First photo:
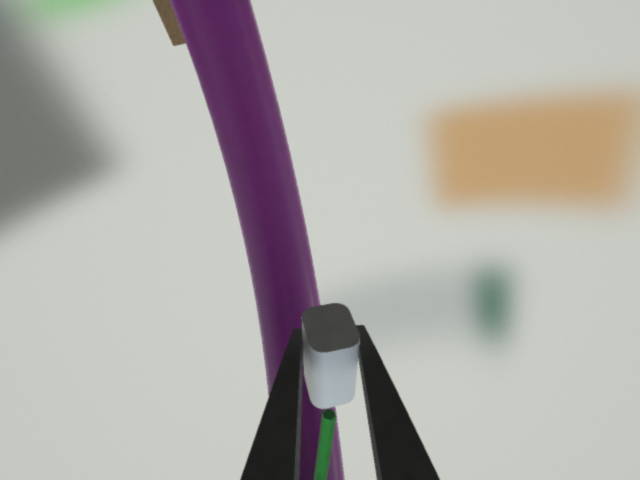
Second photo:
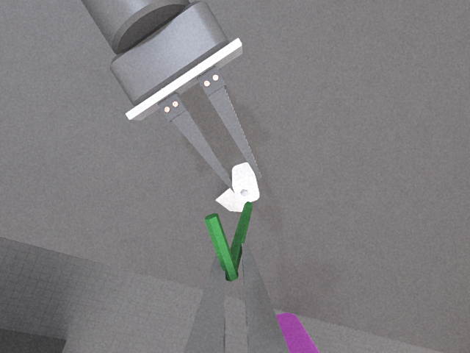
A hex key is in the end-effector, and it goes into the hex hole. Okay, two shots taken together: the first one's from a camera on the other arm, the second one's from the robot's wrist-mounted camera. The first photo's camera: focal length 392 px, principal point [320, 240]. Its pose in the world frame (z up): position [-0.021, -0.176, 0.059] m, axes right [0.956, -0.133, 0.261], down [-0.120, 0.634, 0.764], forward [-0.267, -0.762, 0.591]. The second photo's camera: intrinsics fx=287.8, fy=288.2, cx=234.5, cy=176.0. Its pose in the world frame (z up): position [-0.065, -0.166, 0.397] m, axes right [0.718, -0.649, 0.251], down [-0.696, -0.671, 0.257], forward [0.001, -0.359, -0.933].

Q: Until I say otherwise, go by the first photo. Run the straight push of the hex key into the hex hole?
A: Not yet. Tilt the hex key's rear end 5 deg right and 10 deg to the far side, pivoting on its tip. Move the hex key 0.002 m left. Then slide it straight in.
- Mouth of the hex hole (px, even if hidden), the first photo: [324, 384]
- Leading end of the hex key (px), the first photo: [329, 413]
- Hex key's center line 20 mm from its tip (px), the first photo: [325, 444]
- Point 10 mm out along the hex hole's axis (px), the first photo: [324, 399]
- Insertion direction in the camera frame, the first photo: [0.00, -0.81, -0.59]
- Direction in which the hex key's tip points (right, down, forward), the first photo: [0.09, -0.90, -0.44]
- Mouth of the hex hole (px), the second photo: [244, 193]
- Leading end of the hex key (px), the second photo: [248, 204]
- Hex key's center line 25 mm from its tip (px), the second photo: [244, 220]
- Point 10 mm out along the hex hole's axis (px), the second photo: [245, 198]
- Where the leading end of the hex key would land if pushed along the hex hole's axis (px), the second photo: [247, 191]
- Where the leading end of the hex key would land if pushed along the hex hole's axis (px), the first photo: [330, 384]

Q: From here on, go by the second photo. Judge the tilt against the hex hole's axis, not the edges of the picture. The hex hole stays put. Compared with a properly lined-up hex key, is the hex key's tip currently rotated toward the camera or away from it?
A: The tip is rotated 7° away from the camera.

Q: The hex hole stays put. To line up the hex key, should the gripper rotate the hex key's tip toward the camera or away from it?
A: Rotate the tip 7° toward the camera.
